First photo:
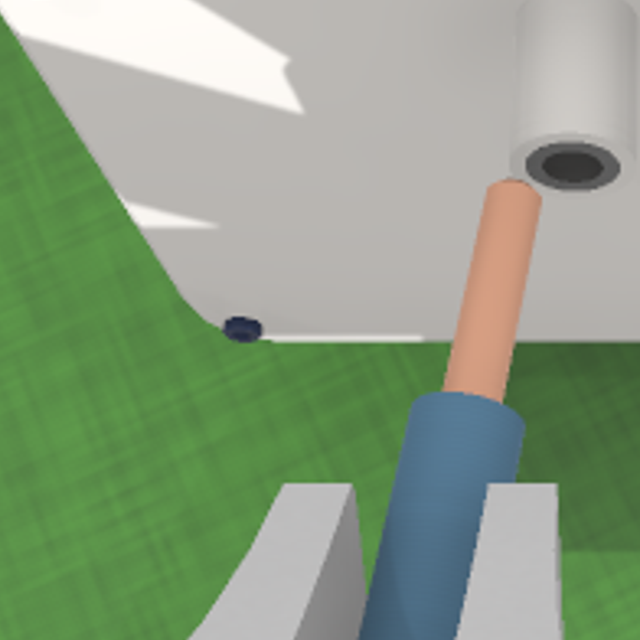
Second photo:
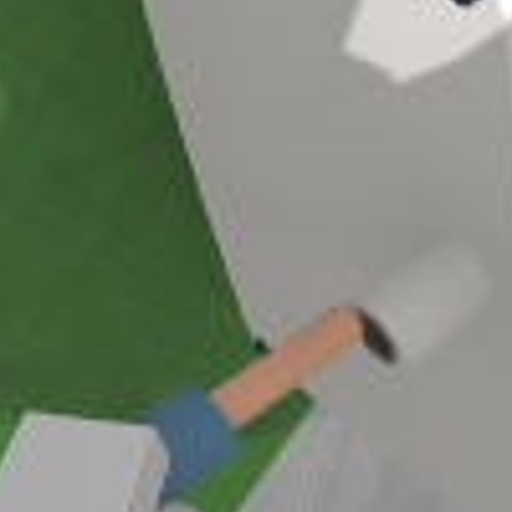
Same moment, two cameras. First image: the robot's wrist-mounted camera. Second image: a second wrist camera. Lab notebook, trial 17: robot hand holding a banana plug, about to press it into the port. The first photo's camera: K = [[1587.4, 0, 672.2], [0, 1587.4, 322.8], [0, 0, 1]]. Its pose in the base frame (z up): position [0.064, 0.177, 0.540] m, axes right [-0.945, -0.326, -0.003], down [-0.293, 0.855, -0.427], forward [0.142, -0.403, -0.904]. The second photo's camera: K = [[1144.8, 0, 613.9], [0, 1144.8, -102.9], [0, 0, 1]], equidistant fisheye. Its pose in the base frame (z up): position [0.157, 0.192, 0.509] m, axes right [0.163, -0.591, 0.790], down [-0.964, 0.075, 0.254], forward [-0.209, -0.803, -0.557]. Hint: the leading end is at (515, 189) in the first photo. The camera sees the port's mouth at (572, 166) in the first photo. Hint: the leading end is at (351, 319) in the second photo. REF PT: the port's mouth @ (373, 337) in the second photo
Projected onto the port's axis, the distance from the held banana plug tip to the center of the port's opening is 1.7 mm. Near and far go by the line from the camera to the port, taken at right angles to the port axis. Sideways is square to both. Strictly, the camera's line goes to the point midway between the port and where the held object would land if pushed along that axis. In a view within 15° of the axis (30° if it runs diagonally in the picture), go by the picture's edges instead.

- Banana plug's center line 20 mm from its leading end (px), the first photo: (462, 445)
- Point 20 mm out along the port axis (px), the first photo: (564, 430)
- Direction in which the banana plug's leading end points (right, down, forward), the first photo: [0.12, -0.87, 0.48]
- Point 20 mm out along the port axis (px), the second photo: (219, 457)
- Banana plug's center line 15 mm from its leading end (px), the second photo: (235, 402)
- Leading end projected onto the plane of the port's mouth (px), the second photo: (364, 309)
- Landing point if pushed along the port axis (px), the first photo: (516, 168)

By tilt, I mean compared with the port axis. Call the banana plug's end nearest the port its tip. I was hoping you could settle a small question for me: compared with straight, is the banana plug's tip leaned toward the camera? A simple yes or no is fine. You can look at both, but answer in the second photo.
No

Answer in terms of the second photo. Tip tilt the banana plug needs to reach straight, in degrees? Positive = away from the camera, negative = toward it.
-8°

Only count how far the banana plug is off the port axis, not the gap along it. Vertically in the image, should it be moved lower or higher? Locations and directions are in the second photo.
Lower

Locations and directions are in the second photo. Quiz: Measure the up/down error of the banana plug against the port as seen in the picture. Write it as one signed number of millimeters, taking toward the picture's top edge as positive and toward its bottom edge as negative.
+2.7 mm

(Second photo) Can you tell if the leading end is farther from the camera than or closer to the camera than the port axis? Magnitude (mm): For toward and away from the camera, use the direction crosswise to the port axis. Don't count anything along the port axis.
3.0 mm closer
